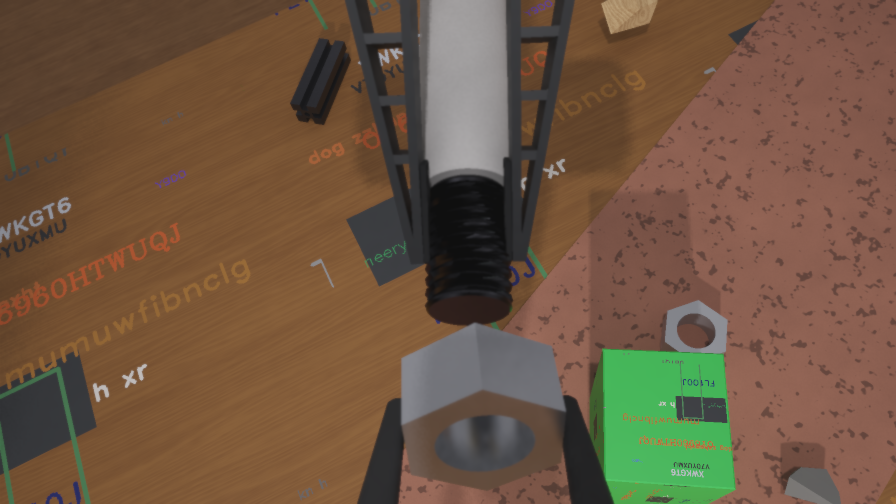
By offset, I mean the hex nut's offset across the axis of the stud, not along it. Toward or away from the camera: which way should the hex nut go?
Toward the camera

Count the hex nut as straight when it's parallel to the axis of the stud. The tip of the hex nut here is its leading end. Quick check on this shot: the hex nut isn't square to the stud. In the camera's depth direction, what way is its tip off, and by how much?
Away from the camera, 22°

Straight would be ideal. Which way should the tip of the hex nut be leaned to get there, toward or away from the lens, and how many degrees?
Toward the lens, 22°

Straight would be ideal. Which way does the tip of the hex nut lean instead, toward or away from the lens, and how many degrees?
Away from the lens, 22°

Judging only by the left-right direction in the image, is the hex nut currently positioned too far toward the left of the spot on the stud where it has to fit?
No

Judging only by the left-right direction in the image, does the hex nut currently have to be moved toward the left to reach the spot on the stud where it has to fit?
Yes

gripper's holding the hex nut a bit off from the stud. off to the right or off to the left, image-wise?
to the right

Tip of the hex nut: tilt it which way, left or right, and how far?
4° to the right

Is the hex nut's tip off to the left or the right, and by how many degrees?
The left, 4°

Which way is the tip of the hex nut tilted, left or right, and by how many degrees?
Left, 4 degrees
